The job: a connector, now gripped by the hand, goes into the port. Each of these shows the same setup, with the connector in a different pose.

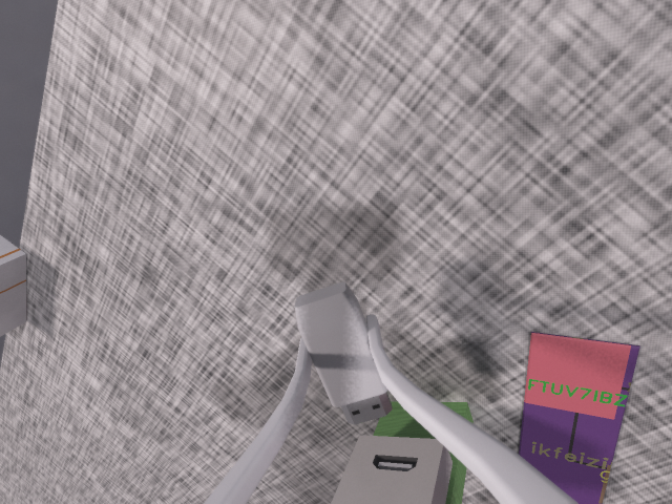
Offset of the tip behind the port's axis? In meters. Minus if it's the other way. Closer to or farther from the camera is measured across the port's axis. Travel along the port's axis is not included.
-0.0017
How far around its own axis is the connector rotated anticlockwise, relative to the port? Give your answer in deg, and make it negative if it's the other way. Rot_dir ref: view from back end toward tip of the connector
23

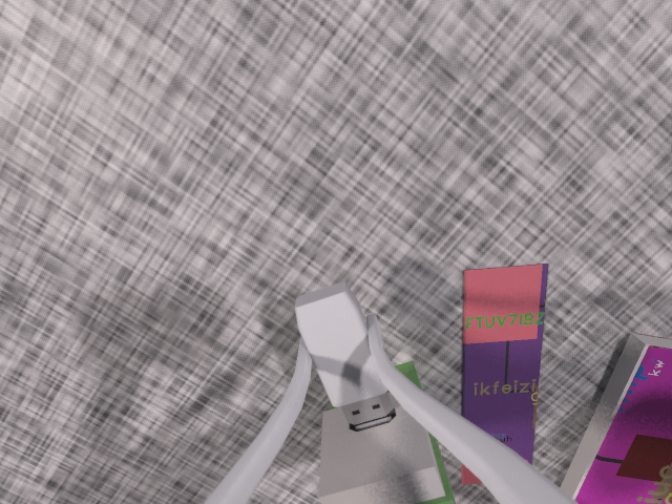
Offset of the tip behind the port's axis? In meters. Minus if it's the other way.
0.0000
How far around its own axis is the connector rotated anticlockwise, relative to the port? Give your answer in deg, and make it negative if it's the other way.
0

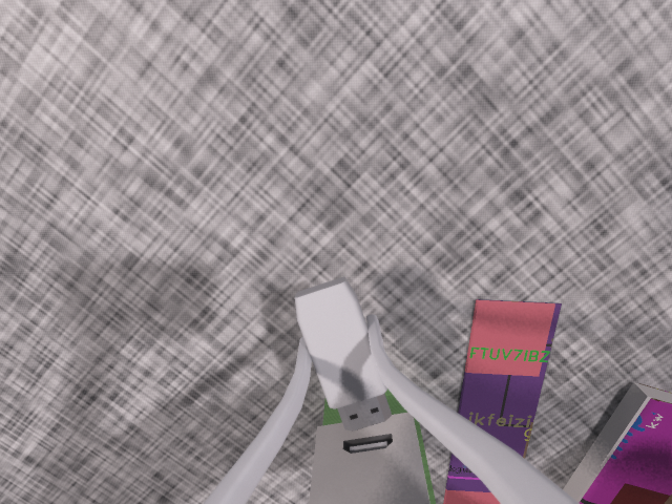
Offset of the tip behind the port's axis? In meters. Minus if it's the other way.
-0.0004
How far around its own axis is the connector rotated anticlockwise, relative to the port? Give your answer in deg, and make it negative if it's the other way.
4

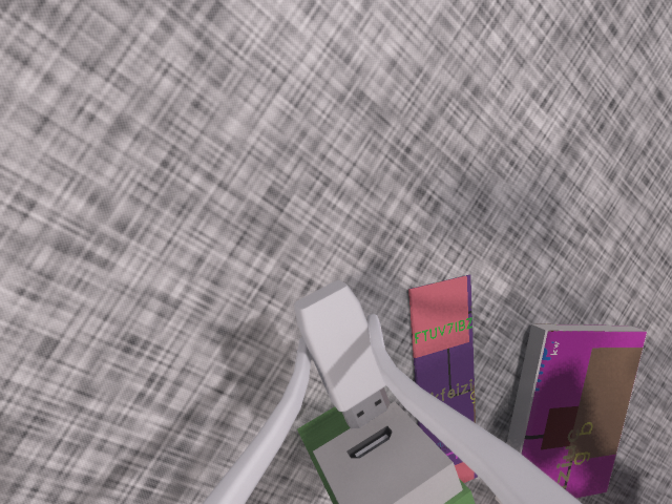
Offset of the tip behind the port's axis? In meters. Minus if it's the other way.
0.0009
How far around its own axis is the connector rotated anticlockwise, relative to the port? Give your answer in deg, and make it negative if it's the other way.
2

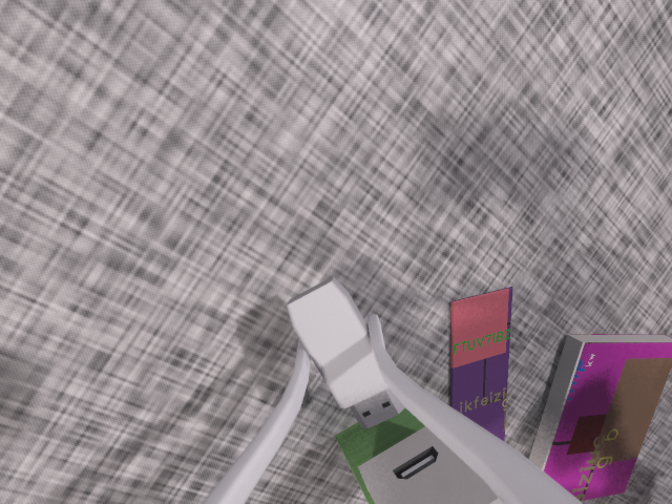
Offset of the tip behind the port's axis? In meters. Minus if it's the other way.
-0.0006
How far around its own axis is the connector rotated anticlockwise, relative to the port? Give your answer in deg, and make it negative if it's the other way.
-20

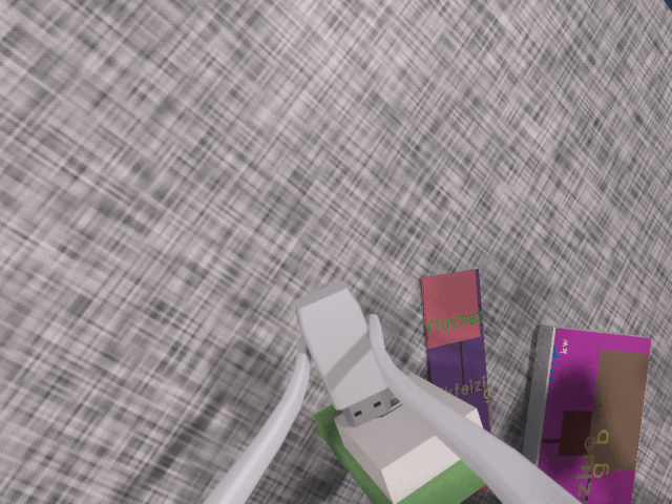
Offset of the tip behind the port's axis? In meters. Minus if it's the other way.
-0.0021
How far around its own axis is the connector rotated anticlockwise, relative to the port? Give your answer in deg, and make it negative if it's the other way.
-13

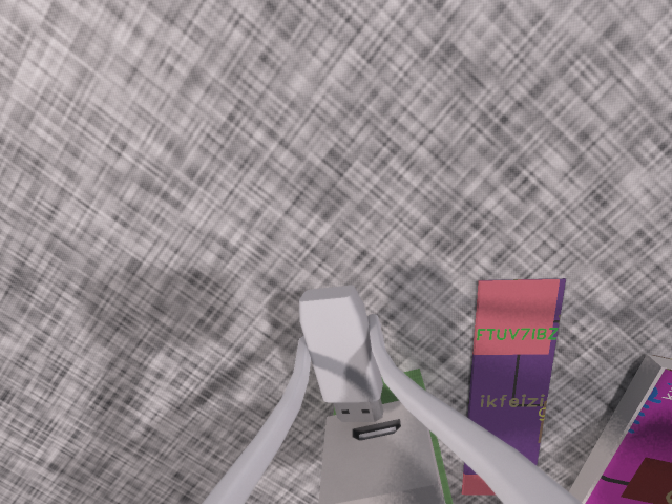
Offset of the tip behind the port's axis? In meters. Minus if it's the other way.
0.0037
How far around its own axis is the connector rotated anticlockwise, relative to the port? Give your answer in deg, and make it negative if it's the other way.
-12

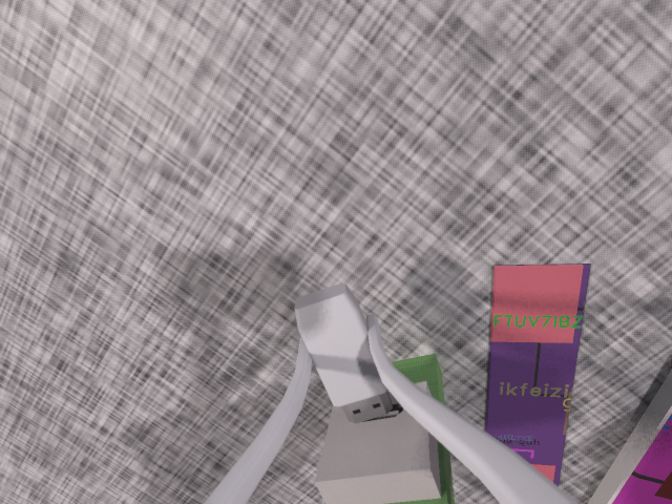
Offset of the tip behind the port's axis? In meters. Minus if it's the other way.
0.0007
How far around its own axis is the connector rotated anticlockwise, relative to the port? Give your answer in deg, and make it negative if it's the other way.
10
